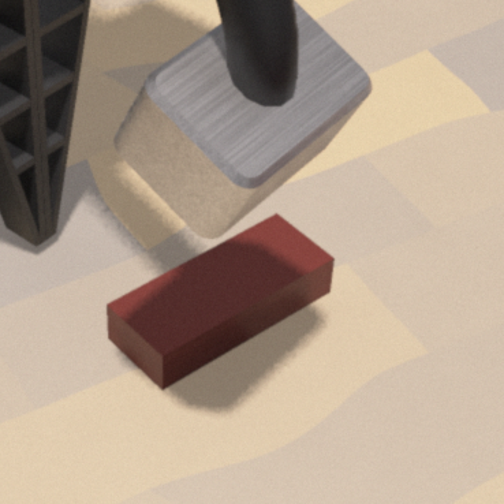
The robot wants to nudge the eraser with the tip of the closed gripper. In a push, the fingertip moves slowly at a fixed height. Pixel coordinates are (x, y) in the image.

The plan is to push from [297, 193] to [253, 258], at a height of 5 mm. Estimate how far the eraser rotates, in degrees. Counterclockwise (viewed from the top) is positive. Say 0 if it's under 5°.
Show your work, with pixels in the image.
In the image, it goes mostly down.
The center of mass is at [221, 298].
The push's line passes through the center of mass.
Pushing down, through the center of mass, slides it with almost no turn.
Answer: 0
